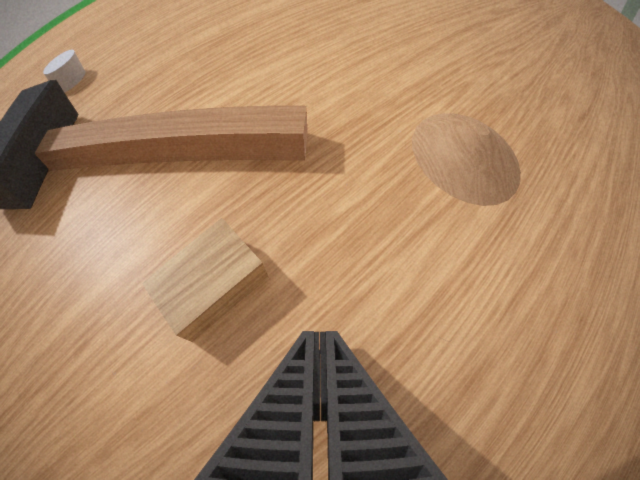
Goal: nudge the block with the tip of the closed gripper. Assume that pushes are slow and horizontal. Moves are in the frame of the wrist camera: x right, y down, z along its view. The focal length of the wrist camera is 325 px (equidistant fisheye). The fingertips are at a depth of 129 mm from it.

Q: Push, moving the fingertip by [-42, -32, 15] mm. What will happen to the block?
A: It slides, and turns counterclockwise by about 30° (seen from above).
